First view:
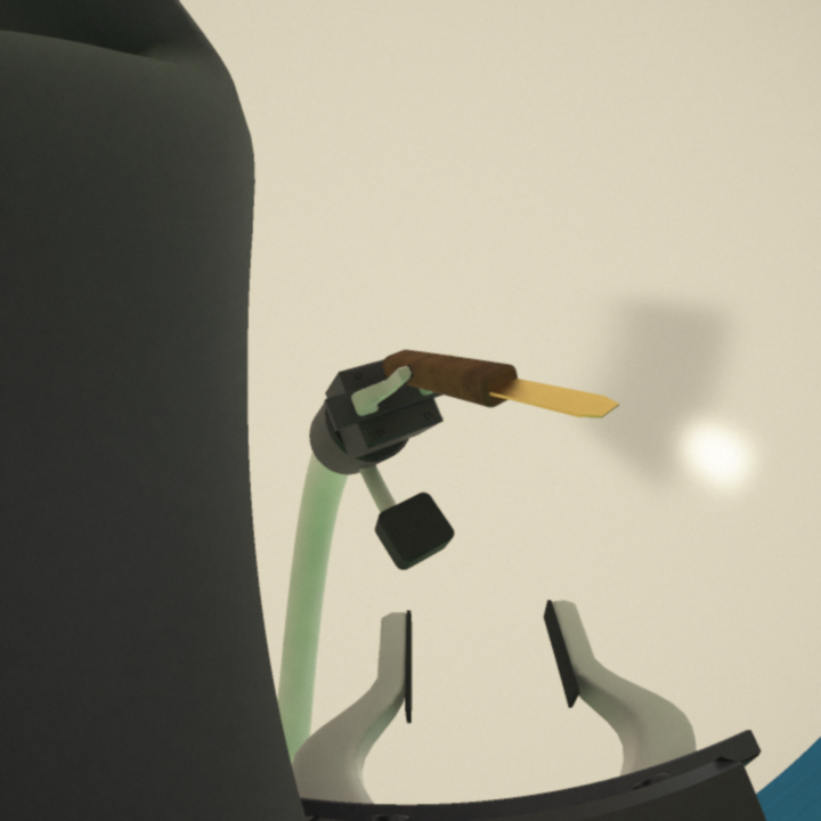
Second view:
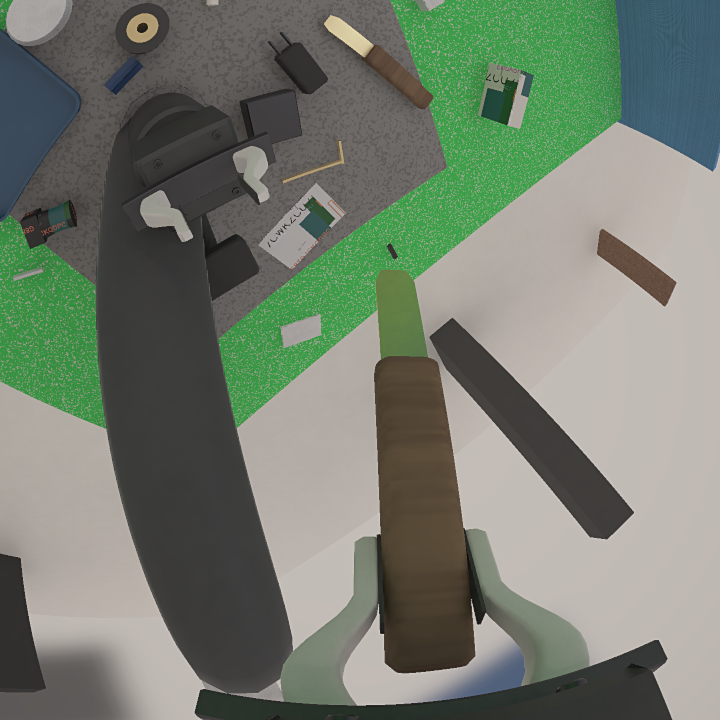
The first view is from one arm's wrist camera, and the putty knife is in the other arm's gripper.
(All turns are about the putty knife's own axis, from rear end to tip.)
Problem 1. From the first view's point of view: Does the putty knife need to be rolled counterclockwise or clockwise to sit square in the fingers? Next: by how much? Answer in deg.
clockwise, 6°
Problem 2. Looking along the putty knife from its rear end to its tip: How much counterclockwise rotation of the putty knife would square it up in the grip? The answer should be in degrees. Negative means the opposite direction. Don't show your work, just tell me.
6
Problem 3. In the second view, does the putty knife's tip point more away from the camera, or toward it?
away
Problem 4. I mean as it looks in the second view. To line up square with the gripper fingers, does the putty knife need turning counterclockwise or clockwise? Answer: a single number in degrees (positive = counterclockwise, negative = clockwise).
6
